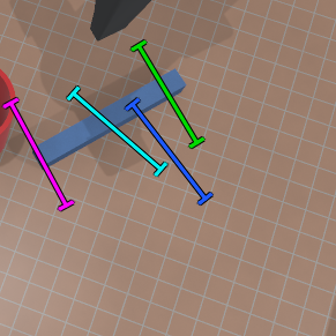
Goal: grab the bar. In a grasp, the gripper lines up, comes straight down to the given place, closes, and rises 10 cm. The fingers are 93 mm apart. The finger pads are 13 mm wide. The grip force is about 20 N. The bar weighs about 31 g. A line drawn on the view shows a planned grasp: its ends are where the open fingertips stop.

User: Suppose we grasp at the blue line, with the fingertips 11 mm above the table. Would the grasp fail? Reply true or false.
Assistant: true
